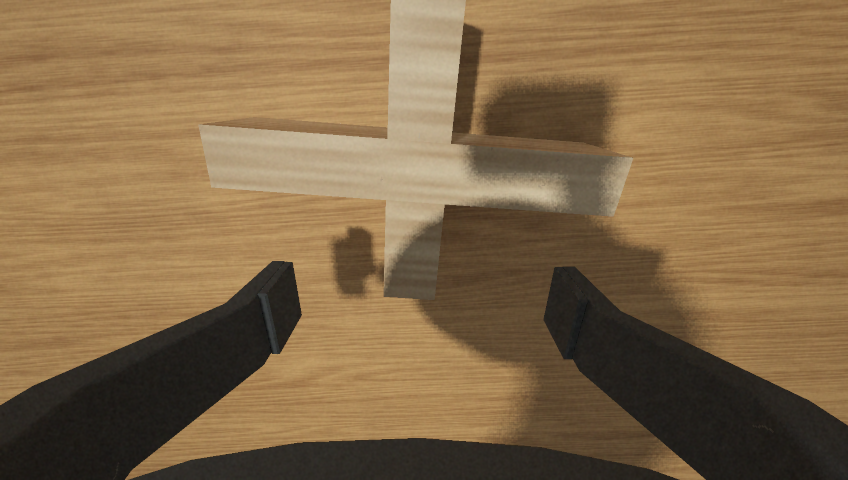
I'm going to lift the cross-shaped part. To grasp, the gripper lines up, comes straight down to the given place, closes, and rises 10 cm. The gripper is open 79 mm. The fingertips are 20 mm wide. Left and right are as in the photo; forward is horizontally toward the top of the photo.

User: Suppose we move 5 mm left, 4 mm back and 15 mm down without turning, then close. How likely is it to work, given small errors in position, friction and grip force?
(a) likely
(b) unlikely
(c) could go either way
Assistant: c

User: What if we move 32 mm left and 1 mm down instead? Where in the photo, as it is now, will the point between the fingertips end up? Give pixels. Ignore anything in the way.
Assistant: (324, 289)

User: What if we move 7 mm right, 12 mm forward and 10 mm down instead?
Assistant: (444, 244)

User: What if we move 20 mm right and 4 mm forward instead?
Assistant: (487, 279)

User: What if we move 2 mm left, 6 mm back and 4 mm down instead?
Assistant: (417, 300)

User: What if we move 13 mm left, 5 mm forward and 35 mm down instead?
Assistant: (392, 234)

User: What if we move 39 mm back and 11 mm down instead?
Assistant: (423, 359)
